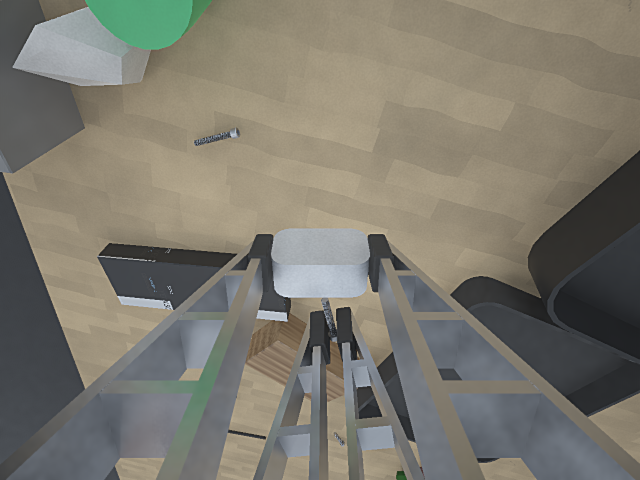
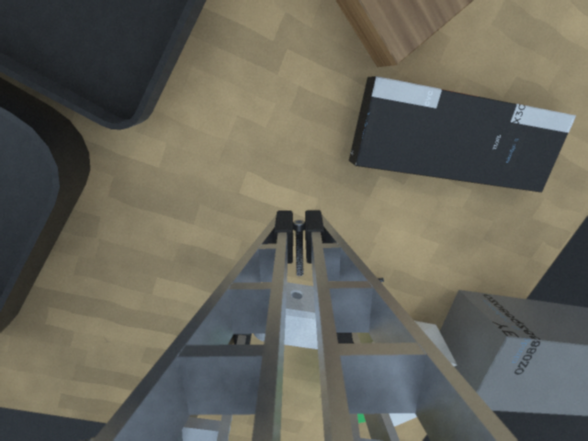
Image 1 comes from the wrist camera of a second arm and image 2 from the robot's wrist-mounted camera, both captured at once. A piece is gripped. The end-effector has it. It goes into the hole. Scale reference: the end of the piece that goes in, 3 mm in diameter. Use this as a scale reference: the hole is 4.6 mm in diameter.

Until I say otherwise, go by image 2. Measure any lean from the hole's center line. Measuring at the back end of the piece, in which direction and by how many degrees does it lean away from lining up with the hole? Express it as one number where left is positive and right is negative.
+11°
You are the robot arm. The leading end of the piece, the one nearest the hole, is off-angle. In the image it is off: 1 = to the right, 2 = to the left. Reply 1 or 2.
1
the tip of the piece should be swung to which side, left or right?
left
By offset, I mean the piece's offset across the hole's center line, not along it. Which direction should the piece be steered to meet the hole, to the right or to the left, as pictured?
It should be steered to the right.
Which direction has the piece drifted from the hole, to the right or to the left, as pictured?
It has drifted to the left.
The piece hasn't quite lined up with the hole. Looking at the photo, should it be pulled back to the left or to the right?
It should be pulled back to the right.
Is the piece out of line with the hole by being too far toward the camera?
Yes
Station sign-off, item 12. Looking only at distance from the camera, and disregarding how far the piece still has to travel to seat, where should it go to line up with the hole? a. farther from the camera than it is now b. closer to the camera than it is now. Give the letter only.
a
